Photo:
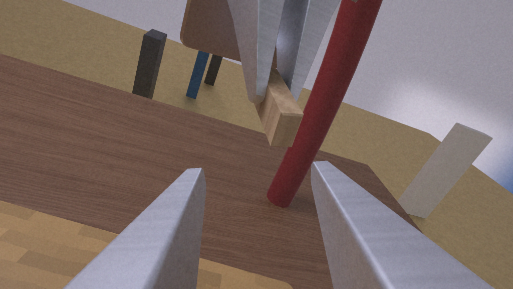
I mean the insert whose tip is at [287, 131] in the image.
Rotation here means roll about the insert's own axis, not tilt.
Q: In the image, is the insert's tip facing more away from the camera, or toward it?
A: toward
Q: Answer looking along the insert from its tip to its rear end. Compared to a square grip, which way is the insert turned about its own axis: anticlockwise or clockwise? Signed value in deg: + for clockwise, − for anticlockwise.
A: -11
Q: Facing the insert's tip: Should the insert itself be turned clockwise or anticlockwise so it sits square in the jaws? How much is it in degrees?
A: 11° clockwise
